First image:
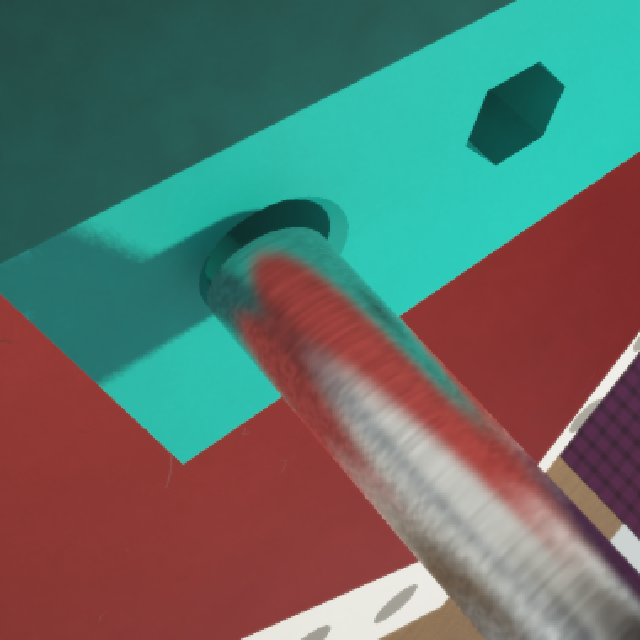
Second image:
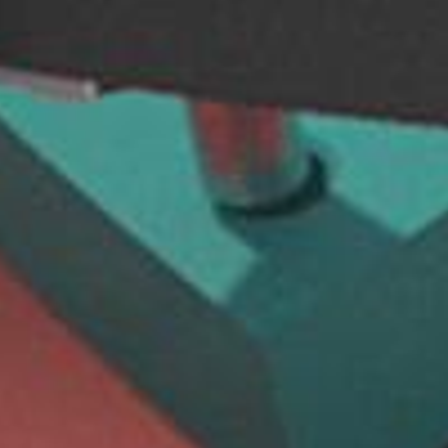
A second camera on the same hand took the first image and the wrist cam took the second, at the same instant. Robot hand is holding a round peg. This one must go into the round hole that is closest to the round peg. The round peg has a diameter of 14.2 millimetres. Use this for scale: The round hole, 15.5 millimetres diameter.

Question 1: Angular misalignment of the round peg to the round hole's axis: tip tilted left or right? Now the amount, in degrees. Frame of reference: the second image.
0.0 degrees

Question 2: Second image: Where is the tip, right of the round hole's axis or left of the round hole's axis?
left

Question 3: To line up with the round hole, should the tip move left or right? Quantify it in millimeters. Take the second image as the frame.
right, 2 mm

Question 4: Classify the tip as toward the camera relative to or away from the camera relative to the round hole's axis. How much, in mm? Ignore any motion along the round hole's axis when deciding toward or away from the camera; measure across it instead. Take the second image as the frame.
toward, 4 mm

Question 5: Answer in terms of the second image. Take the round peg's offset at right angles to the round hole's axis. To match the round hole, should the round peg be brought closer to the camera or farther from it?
Farther
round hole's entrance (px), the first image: [278, 257]
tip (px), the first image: [263, 267]
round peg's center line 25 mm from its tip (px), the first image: [395, 415]
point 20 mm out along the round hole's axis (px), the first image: [376, 366]
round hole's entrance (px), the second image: [270, 172]
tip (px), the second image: [255, 177]
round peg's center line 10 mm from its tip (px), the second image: [242, 118]
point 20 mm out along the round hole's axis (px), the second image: [246, 52]
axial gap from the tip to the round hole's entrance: 3 mm
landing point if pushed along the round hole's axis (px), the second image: [259, 195]
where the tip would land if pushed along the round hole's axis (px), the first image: [248, 250]

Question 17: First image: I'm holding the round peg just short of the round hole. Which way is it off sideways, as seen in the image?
Left.

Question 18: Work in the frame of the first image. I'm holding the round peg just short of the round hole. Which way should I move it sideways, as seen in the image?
Right.
